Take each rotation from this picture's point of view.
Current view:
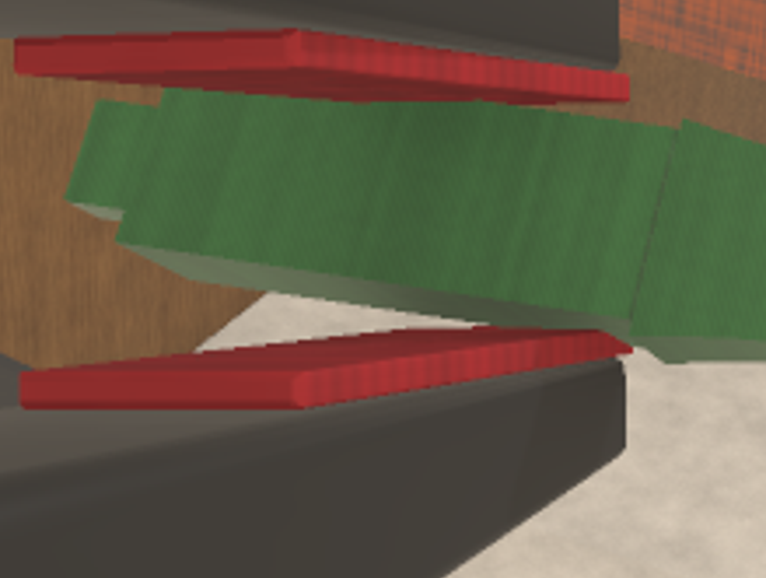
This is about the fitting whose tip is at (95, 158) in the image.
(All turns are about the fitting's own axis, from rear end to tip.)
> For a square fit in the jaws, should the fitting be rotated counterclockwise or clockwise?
counterclockwise
